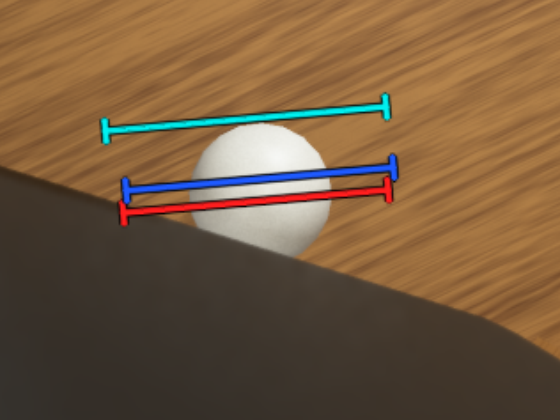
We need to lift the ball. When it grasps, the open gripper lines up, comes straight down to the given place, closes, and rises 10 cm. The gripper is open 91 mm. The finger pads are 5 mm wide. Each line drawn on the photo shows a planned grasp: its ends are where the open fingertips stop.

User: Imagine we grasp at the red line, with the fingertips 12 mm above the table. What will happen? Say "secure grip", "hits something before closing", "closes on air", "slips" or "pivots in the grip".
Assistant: secure grip
